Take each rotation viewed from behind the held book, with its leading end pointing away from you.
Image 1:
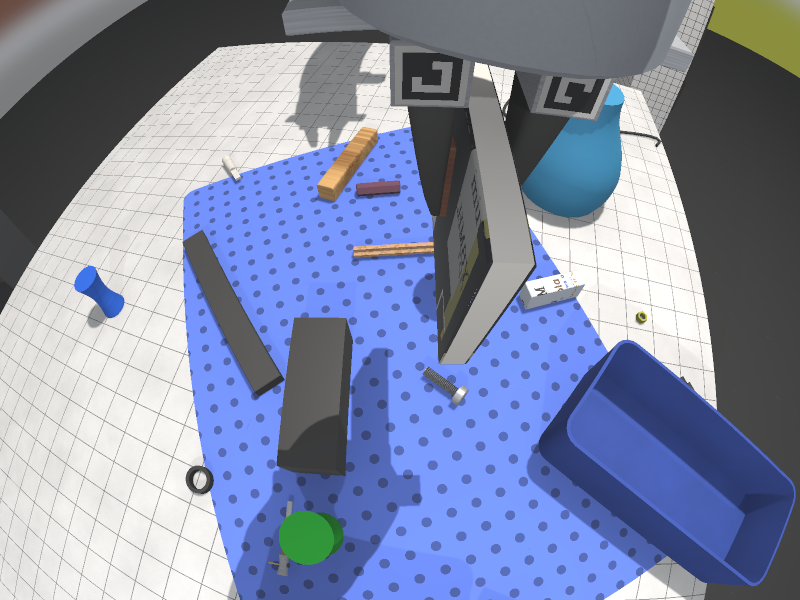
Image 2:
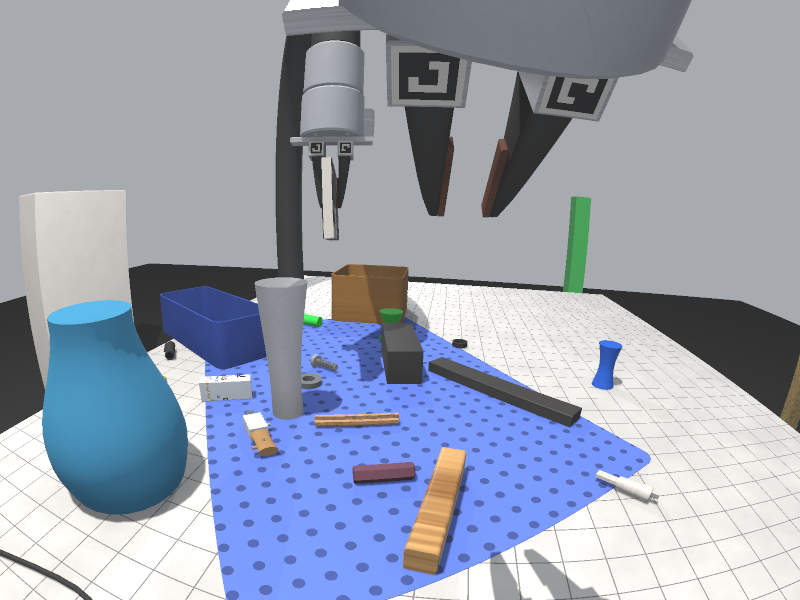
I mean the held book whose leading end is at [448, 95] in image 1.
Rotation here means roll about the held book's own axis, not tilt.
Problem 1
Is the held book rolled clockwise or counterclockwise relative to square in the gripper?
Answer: clockwise

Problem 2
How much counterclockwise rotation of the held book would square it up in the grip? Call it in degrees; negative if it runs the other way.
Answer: 2
